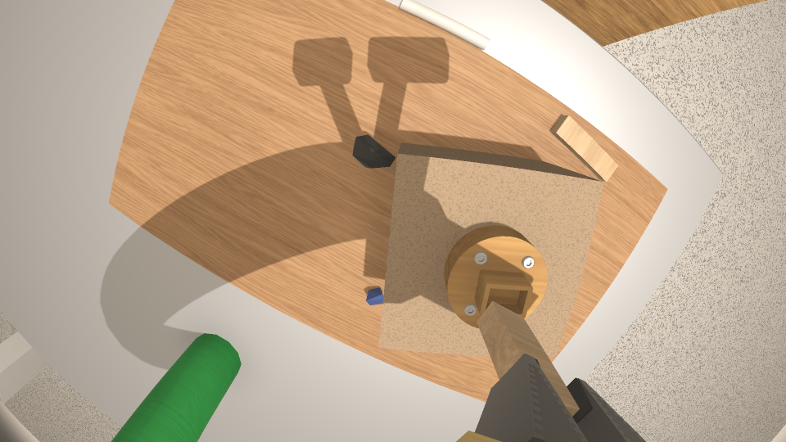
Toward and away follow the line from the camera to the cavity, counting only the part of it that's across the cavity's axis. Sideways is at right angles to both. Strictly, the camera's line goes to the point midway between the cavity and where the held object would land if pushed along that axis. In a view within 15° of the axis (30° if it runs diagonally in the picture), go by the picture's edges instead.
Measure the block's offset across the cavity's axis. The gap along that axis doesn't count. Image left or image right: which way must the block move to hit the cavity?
Image right
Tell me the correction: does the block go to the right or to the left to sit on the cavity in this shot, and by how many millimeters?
To the right, 6.4 millimeters
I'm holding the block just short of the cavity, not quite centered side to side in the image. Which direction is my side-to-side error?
Leftward.
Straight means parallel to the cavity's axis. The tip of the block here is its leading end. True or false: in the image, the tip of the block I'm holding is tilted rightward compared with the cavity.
False
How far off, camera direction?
1.5 mm too far from the camera.
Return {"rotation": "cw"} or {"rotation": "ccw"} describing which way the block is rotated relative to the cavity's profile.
{"rotation": "cw"}
